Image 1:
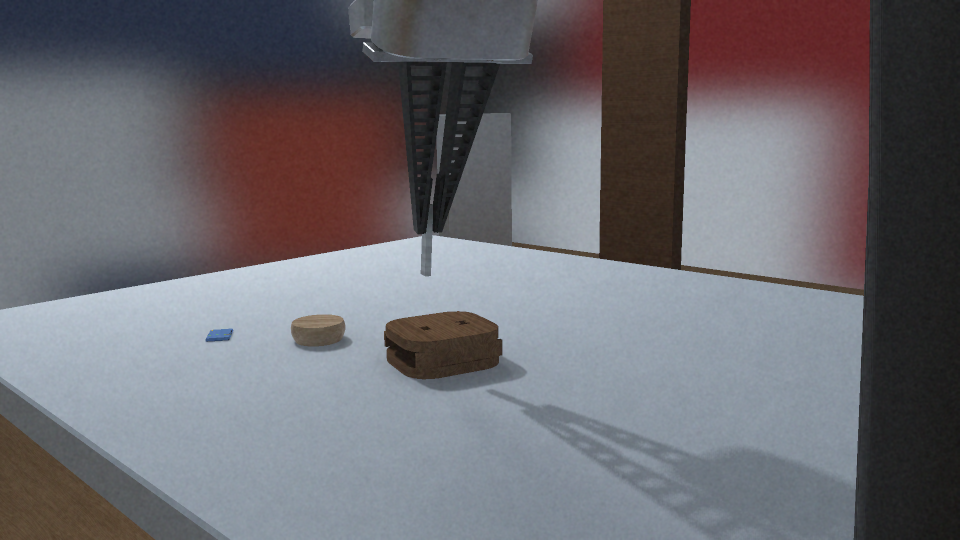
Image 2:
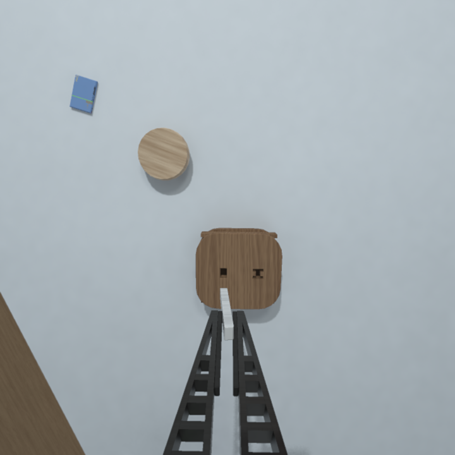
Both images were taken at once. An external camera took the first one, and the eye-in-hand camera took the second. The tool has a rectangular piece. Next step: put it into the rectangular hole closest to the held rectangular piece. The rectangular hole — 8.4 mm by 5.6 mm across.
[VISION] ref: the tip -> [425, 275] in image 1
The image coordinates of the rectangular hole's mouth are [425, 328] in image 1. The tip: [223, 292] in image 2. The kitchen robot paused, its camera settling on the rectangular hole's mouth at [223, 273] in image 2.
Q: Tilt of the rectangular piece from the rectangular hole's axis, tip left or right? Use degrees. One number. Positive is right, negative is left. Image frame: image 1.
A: -4
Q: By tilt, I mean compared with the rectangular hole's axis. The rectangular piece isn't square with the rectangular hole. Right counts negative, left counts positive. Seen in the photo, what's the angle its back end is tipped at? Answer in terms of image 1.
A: -4°
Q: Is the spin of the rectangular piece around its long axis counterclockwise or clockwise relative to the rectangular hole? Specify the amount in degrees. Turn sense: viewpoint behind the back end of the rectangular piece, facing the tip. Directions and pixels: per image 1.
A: Unclear from this view: probably between 21° clockwise and 7° counterclockwise. I'd look again from closer, or from another side.
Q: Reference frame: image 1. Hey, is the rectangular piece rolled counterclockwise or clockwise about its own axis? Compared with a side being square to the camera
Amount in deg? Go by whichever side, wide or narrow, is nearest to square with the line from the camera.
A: Can't tell exactly from this view: somewhere between 9° counterclockwise and 53° counterclockwise. I'd look again from closer, or from another side.
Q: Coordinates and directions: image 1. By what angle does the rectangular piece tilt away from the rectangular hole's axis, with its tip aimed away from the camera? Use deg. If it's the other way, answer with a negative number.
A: -3
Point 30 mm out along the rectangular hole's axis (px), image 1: [424, 286]
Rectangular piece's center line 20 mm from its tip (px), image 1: [426, 246]
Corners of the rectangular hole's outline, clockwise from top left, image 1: [419, 327], [427, 326], [431, 329], [424, 330]
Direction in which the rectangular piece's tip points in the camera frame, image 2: [-0.07, -0.15, 0.99]
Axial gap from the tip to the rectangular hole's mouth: 37.6 mm
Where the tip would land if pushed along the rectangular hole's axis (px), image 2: [224, 273]
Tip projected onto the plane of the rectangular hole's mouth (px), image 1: [427, 328]
